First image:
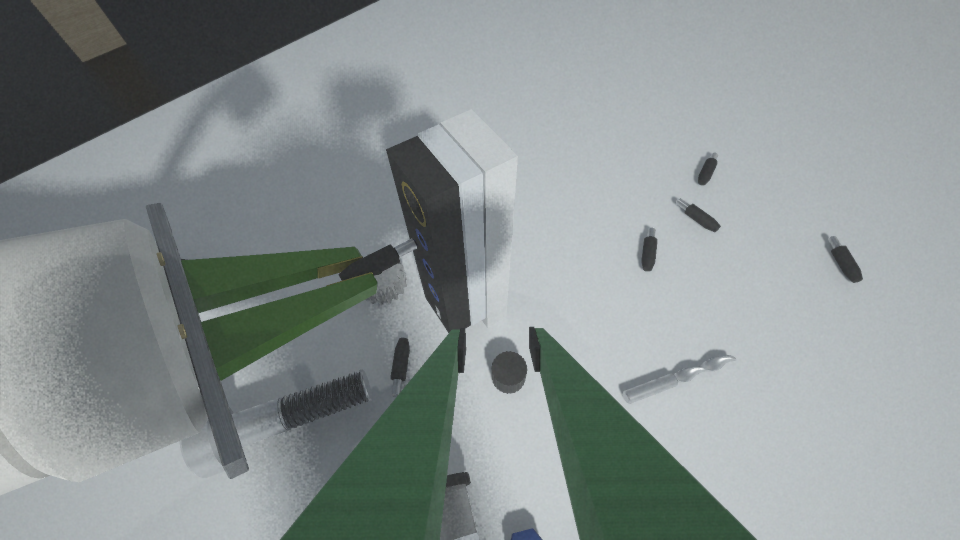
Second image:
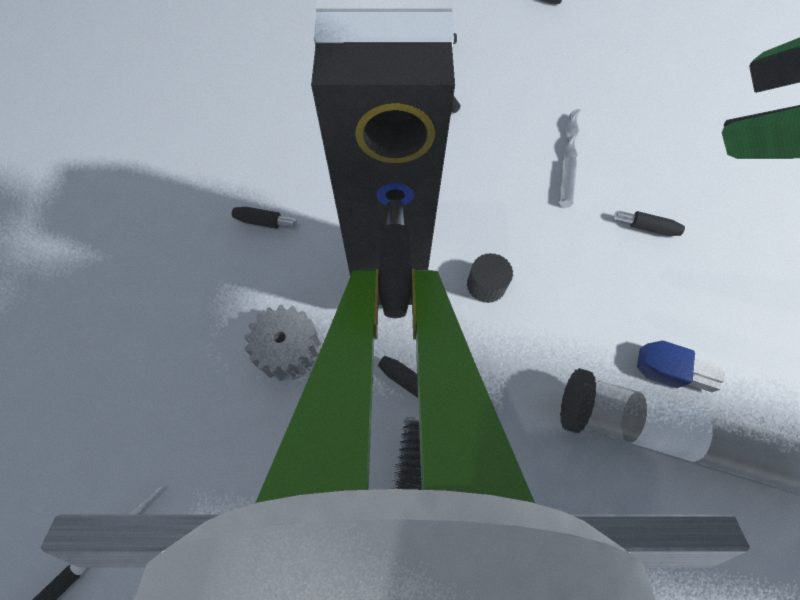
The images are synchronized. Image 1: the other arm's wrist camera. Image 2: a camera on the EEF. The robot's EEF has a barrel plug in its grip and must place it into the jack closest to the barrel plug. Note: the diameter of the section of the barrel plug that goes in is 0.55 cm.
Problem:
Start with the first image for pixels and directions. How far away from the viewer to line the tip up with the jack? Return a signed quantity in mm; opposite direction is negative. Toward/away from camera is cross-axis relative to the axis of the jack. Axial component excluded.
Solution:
0

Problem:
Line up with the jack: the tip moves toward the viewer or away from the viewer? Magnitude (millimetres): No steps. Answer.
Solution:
0 mm

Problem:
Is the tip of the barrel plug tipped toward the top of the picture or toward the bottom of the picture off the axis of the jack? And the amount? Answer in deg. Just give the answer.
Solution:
0°

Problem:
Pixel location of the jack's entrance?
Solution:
[421, 240]

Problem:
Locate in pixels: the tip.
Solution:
[415, 242]

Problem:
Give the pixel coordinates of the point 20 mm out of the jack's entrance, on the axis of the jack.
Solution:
[384, 259]

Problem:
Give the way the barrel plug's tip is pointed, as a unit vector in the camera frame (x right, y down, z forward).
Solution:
[0.84, -0.47, 0.27]

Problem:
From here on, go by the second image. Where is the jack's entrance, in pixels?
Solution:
[395, 195]

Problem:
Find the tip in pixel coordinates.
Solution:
[395, 203]

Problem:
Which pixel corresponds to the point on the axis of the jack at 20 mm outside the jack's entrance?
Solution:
[395, 249]

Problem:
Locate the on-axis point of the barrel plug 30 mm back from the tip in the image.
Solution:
[395, 288]

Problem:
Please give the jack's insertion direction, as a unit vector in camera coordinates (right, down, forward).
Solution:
[0.00, -0.91, 0.41]

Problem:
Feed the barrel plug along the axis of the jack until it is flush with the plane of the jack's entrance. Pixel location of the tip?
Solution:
[395, 194]

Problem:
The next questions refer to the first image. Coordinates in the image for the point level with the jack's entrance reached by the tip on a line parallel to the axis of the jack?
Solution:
[421, 239]

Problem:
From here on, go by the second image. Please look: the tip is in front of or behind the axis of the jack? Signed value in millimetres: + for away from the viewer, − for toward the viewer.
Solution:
0
